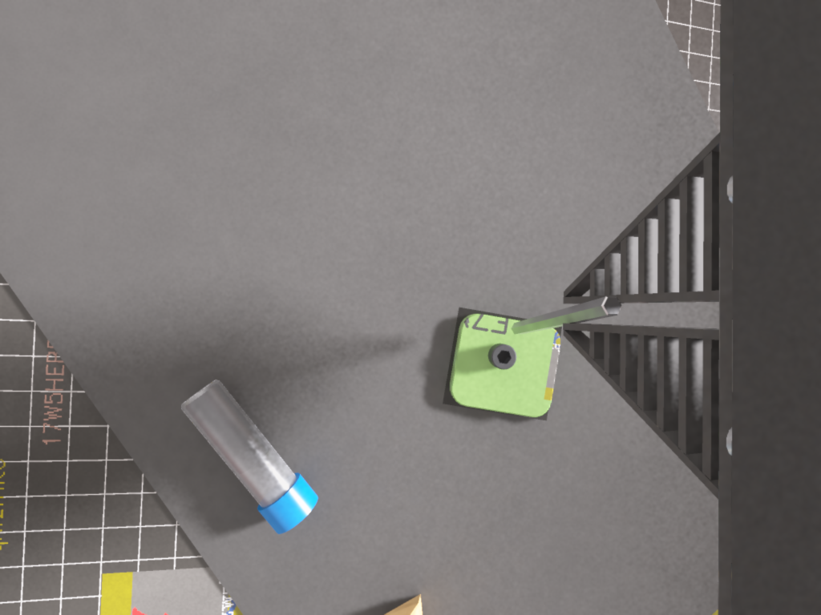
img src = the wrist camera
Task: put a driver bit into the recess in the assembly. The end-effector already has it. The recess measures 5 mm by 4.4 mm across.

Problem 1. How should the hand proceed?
Swing the driver bit's tail end 2.2° left and 5.9° toward the bottom of the picture, pivoting on its leading end. Twist it 9.4° clockwise, as seen from its tail end. Shift the driver bit 3 mm left and 10 mm toward the bottom of the picture. Then push it straight in.
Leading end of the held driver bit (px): (517, 328)
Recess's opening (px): (504, 357)
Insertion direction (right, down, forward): [-0.06, 0.01, 1.00]
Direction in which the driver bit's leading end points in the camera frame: [-0.09, 0.12, 0.99]

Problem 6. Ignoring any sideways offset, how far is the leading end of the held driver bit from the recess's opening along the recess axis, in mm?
Can't tell exactly from nearly end-on: about 0 to 11 mm. A look from the side would help.
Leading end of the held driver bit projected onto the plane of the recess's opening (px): (512, 328)
